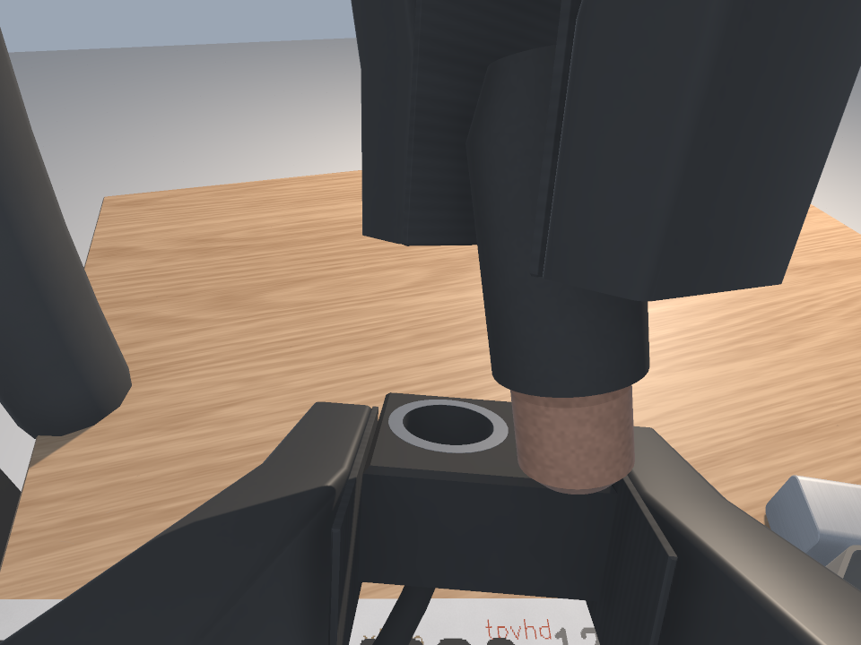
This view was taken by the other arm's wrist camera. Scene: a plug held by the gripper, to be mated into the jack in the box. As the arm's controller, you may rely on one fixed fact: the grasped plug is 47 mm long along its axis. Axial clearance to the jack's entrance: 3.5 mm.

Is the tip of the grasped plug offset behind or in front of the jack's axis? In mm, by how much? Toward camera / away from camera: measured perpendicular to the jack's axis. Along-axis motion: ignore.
in front, 15.5 mm
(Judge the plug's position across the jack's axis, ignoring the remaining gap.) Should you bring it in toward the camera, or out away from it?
Out away from it
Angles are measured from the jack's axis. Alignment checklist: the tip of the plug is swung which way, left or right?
right
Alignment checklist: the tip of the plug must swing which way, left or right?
left
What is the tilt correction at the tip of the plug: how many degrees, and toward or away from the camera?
3° toward the camera
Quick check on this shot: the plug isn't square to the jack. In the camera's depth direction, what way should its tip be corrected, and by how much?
Toward the camera, 3°
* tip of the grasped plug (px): [575, 471]
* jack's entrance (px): [448, 423]
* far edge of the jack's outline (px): [454, 405]
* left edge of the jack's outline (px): [403, 417]
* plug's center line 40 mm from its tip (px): [550, 131]
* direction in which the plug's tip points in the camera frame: [0.14, 0.95, 0.27]
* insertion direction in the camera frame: [-0.07, 0.96, 0.25]
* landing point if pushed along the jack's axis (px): [571, 496]
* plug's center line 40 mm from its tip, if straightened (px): [629, 129]
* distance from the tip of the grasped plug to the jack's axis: 23.8 mm
